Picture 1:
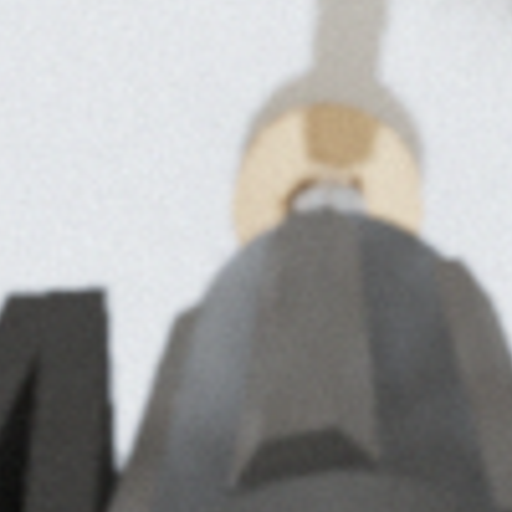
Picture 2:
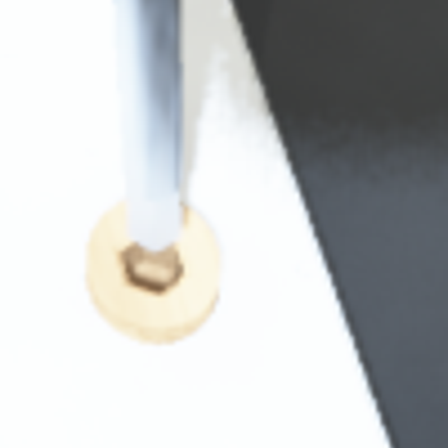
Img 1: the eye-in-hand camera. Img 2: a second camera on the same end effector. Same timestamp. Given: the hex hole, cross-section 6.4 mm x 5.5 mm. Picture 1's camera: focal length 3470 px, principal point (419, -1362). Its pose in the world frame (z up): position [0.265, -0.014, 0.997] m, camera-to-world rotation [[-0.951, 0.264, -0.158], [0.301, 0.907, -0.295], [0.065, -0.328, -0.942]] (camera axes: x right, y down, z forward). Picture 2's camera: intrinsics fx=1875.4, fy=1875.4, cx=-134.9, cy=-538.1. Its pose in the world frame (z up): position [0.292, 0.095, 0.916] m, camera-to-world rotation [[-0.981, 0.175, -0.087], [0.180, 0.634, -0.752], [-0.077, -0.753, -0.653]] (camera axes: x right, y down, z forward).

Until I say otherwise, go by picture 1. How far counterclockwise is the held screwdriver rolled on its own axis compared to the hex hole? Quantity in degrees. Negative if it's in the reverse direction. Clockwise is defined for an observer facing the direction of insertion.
-14
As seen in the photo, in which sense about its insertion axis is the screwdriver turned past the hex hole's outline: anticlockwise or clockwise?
clockwise
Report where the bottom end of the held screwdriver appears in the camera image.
(332, 219)
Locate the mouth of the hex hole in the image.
(328, 210)
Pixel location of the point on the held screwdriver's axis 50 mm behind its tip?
(334, 315)
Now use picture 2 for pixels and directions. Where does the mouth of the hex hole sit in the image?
(152, 259)
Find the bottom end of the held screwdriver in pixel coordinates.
(154, 225)
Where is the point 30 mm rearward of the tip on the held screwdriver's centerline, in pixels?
(148, 52)
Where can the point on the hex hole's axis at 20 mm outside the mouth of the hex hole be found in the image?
(157, 154)
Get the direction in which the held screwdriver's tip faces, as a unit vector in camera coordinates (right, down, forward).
[0.11, 0.75, 0.65]
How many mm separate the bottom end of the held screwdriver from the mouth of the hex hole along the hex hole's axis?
6.7 mm
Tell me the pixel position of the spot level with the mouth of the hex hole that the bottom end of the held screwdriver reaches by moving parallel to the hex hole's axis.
(152, 259)
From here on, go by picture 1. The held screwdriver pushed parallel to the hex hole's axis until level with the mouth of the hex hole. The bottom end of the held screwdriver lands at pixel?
(328, 210)
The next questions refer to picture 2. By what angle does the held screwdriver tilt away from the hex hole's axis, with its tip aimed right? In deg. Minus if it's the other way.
2
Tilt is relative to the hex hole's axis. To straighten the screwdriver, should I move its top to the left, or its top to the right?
Top to the right
